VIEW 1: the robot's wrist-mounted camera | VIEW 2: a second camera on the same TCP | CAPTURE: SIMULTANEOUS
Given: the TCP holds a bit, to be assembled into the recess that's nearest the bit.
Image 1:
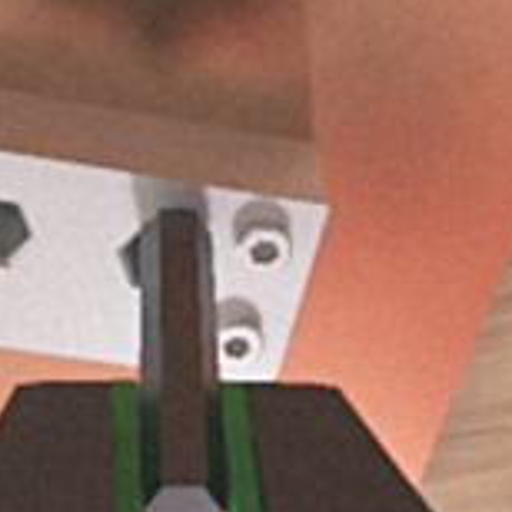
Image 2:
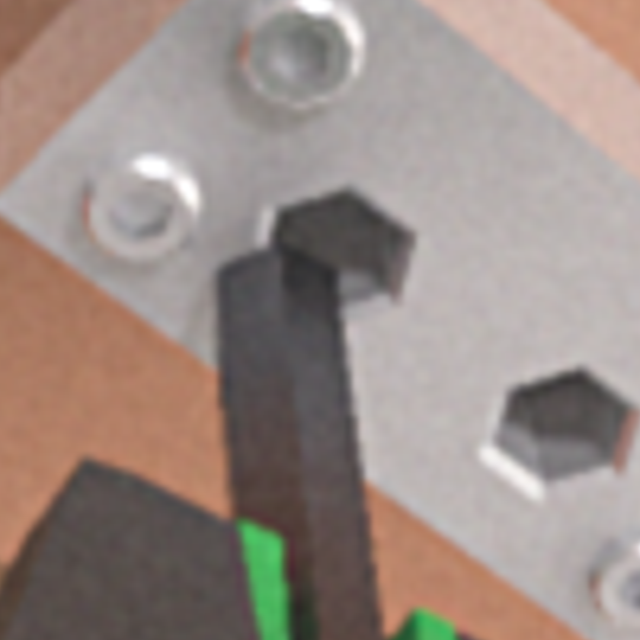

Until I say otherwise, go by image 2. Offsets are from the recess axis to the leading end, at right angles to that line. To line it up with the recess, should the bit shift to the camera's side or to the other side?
the camera's side
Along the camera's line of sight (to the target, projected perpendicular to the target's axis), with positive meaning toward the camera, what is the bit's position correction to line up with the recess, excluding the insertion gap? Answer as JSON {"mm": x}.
{"mm": 1.7}
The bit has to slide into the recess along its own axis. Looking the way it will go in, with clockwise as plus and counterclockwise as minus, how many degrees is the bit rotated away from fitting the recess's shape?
-10°
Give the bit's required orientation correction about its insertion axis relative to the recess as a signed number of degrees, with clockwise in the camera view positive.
10°
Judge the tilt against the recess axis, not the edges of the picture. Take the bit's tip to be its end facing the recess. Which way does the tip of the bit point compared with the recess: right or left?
Left
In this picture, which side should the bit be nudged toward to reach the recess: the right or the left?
It should be nudged toward the right.
